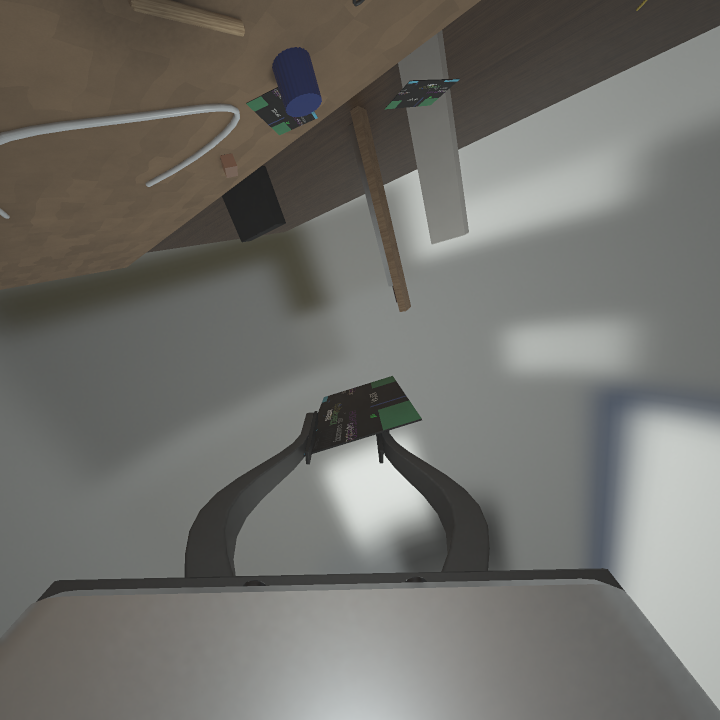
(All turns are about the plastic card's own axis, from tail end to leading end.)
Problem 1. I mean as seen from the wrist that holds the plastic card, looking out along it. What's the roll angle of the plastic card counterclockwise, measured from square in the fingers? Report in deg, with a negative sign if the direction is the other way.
17
